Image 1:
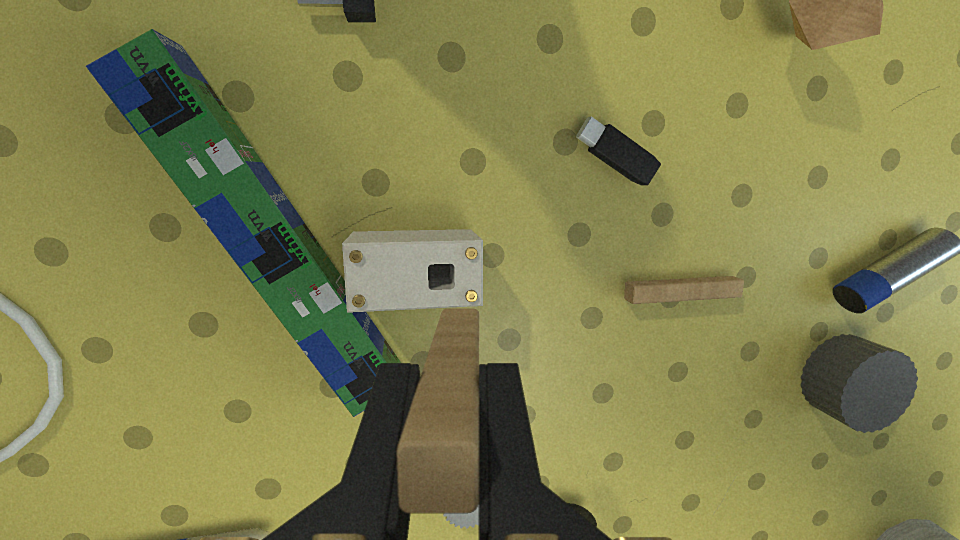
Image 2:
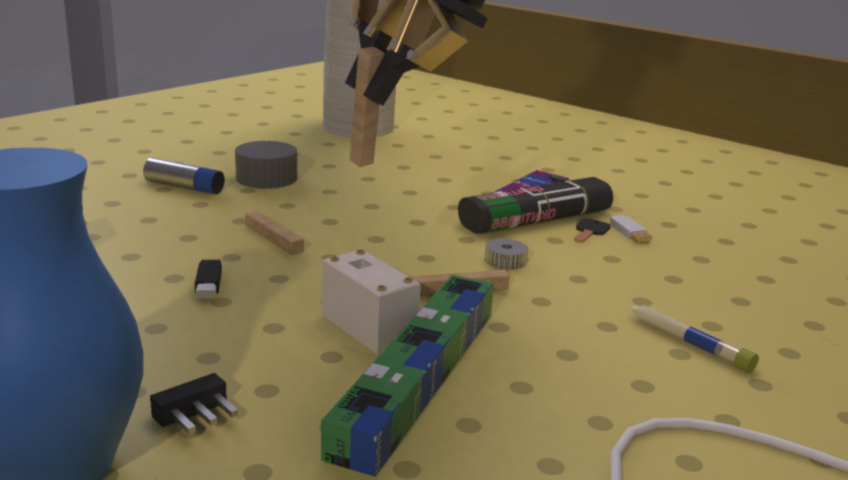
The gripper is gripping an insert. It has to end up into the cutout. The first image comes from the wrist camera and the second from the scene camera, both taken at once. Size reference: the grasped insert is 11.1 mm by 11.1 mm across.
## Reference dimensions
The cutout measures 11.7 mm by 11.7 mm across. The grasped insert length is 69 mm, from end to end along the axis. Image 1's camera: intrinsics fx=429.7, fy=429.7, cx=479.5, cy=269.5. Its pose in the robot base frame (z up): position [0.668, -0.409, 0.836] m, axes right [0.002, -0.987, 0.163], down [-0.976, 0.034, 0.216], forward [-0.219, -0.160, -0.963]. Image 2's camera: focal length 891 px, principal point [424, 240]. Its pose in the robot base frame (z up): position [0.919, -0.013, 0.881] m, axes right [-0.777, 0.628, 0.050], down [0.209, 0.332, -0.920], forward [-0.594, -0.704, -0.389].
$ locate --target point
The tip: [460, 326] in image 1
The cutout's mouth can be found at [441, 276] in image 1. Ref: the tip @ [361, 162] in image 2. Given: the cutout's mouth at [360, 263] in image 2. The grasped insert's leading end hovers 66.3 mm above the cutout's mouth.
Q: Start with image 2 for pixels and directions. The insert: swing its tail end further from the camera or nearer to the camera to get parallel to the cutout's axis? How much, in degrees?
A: 9 degrees further
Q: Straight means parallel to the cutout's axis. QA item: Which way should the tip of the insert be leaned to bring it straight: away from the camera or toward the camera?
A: The tip should be leaned 9° toward the camera.
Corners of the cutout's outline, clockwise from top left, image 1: [427, 264], [454, 263], [454, 289], [428, 290]
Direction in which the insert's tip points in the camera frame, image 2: [-0.12, 0.84, 0.52]
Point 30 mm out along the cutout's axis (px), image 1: [447, 295]
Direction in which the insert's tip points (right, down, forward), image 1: [0.00, -0.17, 0.98]
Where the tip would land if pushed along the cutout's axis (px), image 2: [359, 263]
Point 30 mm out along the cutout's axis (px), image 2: [361, 218]
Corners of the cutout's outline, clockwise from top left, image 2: [347, 262], [362, 258], [373, 265], [358, 269]
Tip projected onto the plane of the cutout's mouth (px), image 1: [442, 275]
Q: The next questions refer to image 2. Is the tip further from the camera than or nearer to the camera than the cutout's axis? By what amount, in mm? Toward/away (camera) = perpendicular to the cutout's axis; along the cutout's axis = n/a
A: 0.1 mm nearer
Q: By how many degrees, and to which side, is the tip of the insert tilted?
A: 3° to the left
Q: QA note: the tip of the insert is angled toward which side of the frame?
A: Left
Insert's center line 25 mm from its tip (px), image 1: [455, 358]
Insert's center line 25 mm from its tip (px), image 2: [365, 123]
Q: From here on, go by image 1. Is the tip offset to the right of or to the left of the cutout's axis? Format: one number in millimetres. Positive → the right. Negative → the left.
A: 0.5
